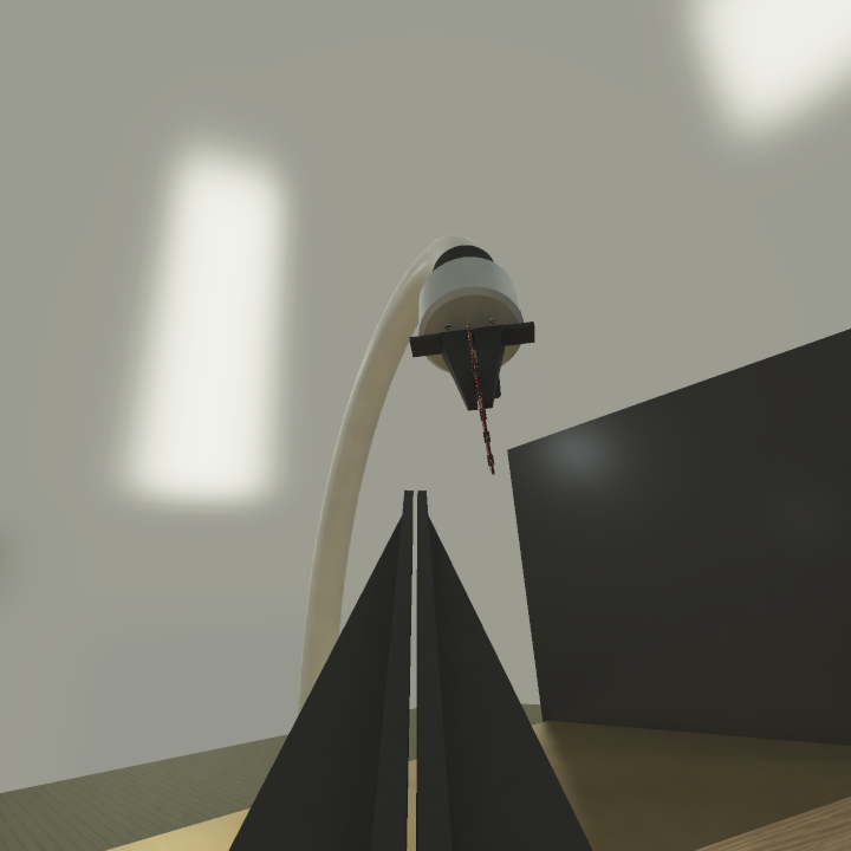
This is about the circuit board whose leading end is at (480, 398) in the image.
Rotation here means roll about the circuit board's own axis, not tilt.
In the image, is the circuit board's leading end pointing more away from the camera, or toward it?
Toward

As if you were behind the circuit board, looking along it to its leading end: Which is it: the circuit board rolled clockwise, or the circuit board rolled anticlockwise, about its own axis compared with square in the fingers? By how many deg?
Clockwise, 3°

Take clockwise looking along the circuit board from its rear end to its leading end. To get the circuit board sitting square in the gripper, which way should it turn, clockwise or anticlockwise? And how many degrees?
Anticlockwise, 3°
